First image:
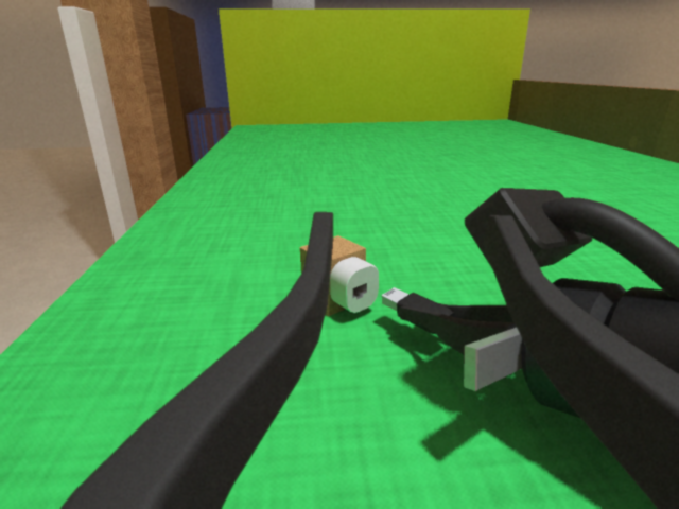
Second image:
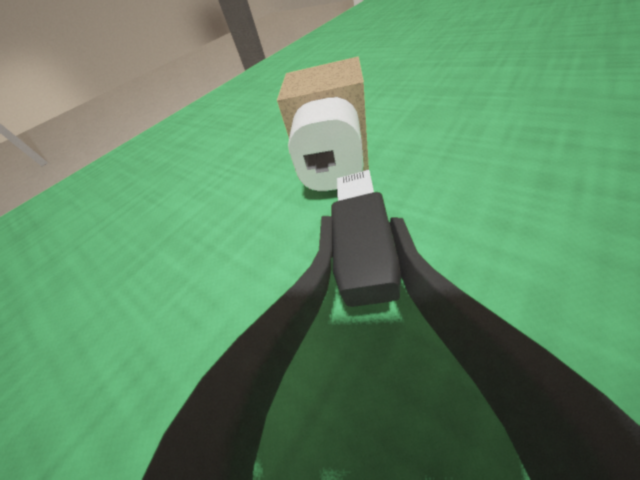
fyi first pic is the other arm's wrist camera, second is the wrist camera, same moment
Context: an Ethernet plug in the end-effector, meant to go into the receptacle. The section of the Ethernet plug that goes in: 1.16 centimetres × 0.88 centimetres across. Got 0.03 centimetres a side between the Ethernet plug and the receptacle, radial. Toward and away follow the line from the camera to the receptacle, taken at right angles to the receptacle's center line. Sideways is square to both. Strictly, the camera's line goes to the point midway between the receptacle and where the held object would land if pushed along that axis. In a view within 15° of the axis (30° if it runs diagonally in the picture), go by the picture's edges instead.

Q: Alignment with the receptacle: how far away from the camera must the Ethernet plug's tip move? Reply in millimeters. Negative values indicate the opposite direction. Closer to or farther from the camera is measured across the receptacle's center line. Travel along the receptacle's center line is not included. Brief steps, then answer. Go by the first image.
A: The first image: tip at (387,295), receptacle at (360,290)
The second image: tip at (354,181), receptacle at (319,160)
Let g be the gap along the axis, d the offset away from the first image's camera, and s the offset downward in the first image
s ≈ -6.0 mm
In the first image it looks 17.2 mm out along the axis: 0.75 g + 0.66 d + 0.01 s = 17.2
In the second image it looks 13.3 mm across the axis (right is positive): 0.91 d - 0.41 s = 13.3
Solving: g = 12.5 mm, d = 11.9 mm
=> -11.9

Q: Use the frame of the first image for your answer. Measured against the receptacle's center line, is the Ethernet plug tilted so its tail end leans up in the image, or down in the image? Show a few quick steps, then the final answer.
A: Tip at (387,295)
20 mm back along its center line: (411,306)
If it were straight, that would be at (410,308)
The difference has a component of 1.3 px up in the image
At about 1.63 px/mm, that's 1.3 / 1.63 = 0.8 mm
Its tail end leans asin(0.8 / 20) = 2° that way, so its tip points down in the image
=> Up

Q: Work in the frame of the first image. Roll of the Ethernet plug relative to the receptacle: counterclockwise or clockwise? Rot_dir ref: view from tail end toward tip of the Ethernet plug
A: Counterclockwise
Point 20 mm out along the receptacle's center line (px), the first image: (381,302)
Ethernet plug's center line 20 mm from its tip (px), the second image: (359,219)
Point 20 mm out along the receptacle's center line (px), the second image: (317,193)
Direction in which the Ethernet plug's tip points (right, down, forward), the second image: [0.01, -0.76, 0.65]
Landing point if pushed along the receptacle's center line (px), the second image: (353,161)
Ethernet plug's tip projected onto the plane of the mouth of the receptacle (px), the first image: (374,288)

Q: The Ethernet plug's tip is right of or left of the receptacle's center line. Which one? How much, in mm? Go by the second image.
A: 13.3 mm right

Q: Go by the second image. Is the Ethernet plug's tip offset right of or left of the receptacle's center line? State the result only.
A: Right

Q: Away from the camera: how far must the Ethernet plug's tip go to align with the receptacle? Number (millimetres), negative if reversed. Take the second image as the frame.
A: -1.0
